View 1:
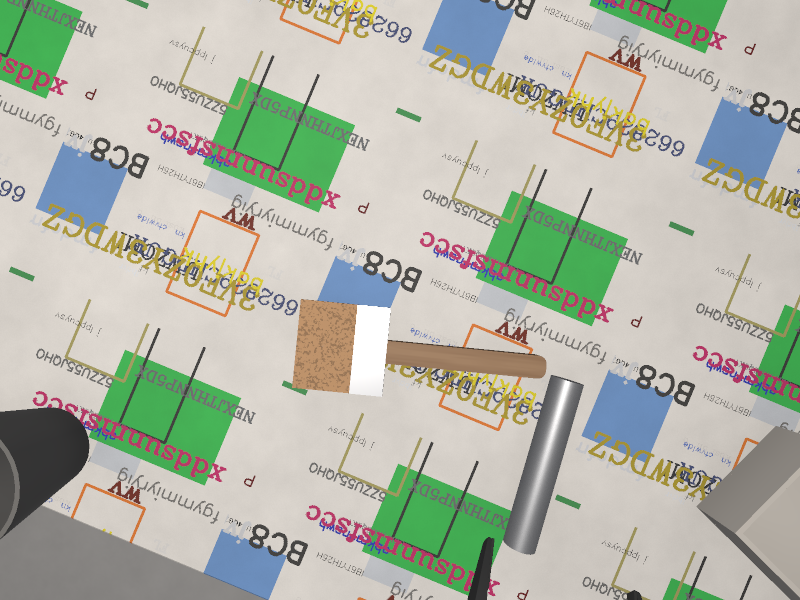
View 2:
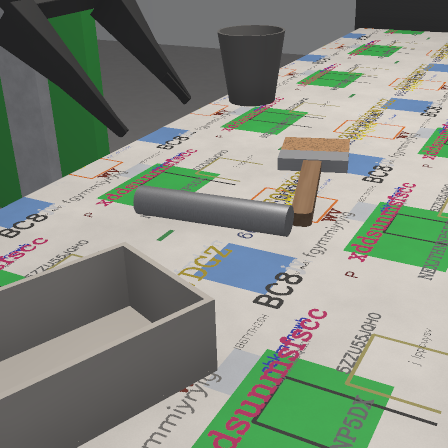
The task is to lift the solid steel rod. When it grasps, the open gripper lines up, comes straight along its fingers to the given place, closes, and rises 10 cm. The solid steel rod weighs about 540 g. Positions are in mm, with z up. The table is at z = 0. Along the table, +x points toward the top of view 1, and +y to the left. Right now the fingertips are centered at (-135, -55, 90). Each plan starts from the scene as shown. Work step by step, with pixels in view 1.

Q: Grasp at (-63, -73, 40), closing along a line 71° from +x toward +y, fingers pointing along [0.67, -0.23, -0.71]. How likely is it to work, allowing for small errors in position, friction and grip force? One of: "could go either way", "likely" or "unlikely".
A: Open fingertips: (503, 412) and (624, 452)
Their height above the table: 40 mm
Way in: clear.
Between the pads: nothing. They close 16 mm short of it.
Answer: unlikely

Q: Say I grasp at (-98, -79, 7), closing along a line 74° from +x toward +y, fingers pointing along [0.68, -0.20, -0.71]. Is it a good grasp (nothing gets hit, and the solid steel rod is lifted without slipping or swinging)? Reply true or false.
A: Open fingertips: (502, 449) and (615, 482)
Their height above the table: 7 mm
Way in: clear.
The fingers overlap it by 30 mm from their tips.
Width at the pads: 25 mm
Once gripped, the pads press on it head-on.
Weight: about 540 g
Center of mass: (543, 462)
The pads can hold that.
Answer: true

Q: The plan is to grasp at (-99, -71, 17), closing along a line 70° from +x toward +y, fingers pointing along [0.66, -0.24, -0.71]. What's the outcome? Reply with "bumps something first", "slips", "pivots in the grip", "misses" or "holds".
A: Open fingertips: (496, 450) and (608, 491)
Their height above the table: 17 mm
Way in: clear.
The fingers overlap it by 16 mm from their tips.
Width at the pads: 25 mm
Once gripped, the pads press on it about 10° from head-on.
Weight: about 540 g
Center of mass: (543, 462)
The pads can hold that.
Answer: holds

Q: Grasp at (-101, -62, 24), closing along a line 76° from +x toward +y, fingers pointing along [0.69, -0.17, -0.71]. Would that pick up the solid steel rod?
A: Open fingertips: (484, 462) and (602, 493)
Their height above the table: 24 mm
Way in: clear.
The fingers overlap it by 6 mm from their tips.
They meet a corner or a slope.
That's too steep for friction to hold.
Answer: No

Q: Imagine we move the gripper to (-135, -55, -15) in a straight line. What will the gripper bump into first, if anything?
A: Path of the gripper's tip: (561, 566) to (522, 501)
Height above the table: 90 mm to -15 mm
After 87 mm, a finger hits the table at (580, 532).
Answer: The table

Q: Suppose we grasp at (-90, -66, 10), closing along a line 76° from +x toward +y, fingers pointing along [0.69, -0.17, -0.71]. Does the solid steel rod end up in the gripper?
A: Open fingertips: (486, 442) and (600, 471)
Their height above the table: 10 mm
Way in: clear.
The fingers overlap it by 26 mm from their tips.
Width at the pads: 25 mm
Once gripped, the pads press on it head-on.
Weight: about 540 g
Center of mass: (543, 462)
The pads can hold that.
Answer: Yes
